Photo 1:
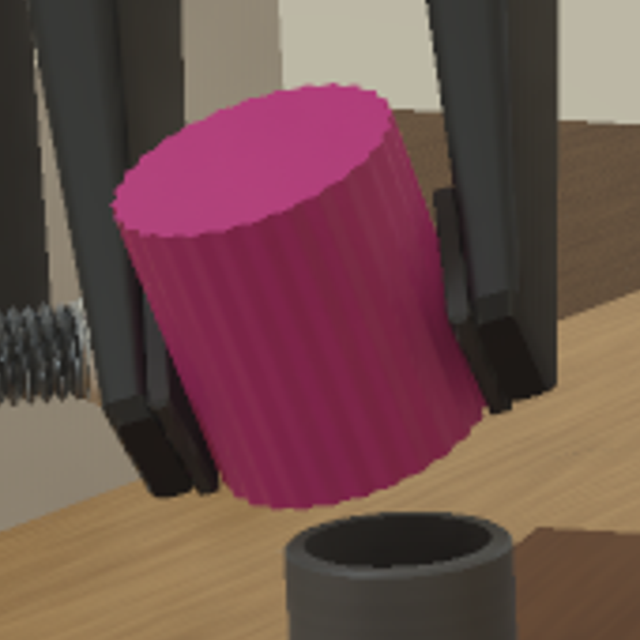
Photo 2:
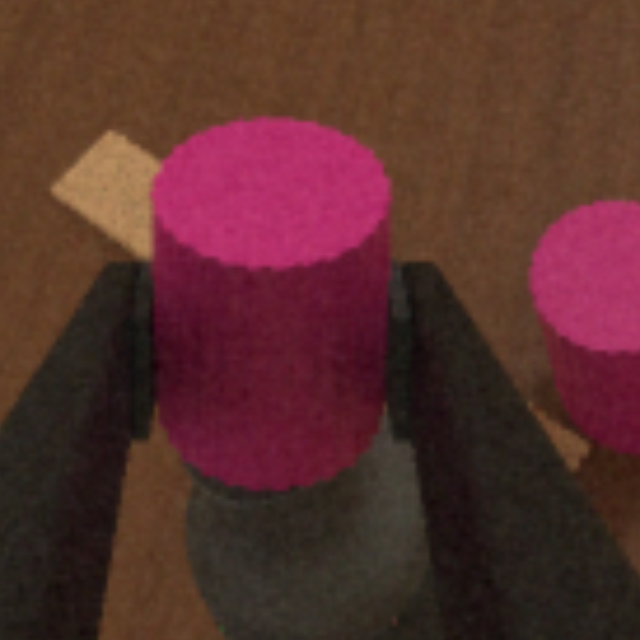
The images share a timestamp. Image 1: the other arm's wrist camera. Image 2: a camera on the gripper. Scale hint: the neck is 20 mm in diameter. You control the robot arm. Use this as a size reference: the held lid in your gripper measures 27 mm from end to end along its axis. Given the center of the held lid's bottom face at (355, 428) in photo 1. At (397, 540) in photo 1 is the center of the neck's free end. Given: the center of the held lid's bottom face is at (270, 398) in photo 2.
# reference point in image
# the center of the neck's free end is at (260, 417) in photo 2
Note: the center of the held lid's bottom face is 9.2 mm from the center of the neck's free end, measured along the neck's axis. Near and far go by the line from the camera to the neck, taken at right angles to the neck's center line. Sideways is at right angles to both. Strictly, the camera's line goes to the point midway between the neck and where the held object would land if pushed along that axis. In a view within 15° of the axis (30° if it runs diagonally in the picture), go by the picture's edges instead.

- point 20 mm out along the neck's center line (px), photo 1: (386, 315)
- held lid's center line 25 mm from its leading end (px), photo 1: (260, 181)
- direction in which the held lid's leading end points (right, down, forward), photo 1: [0.33, 0.80, 0.50]
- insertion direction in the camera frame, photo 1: [0.06, 0.95, 0.29]
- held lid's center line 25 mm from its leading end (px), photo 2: (270, 205)
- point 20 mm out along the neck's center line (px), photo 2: (212, 317)
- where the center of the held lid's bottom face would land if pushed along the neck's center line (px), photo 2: (291, 442)
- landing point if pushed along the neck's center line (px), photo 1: (360, 530)
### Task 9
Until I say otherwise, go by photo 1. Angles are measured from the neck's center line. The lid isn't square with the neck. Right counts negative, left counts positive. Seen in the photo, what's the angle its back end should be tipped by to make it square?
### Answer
-16°
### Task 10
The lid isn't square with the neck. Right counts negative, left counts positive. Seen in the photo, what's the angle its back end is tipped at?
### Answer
16°
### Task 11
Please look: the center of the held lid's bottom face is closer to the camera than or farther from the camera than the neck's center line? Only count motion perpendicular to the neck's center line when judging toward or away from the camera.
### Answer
farther
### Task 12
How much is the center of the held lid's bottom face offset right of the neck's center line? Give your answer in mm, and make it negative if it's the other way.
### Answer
-3.2
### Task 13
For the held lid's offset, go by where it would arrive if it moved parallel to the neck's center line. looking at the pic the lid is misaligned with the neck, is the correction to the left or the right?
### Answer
to the right
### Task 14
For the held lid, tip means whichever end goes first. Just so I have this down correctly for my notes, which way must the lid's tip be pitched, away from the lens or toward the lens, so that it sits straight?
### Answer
Toward
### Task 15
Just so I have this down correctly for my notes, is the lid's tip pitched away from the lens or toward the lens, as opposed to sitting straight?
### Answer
Away
